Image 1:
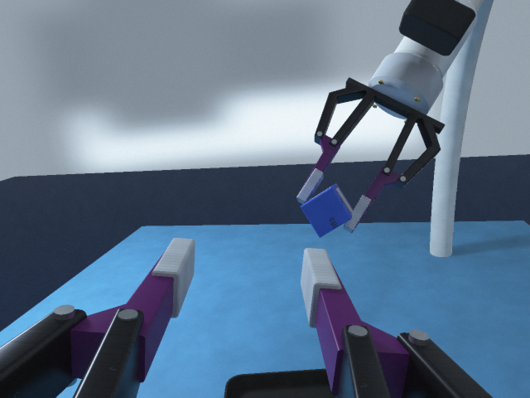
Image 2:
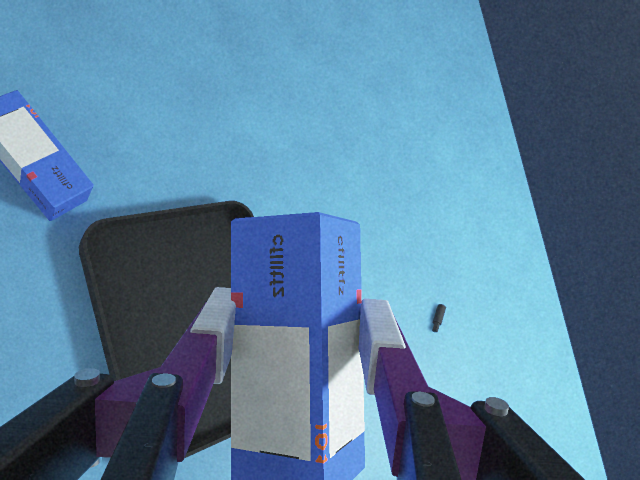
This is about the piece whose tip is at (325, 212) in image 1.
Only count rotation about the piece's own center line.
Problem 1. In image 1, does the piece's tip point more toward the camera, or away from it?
Toward
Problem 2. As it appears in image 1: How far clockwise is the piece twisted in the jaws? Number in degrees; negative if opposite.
+28
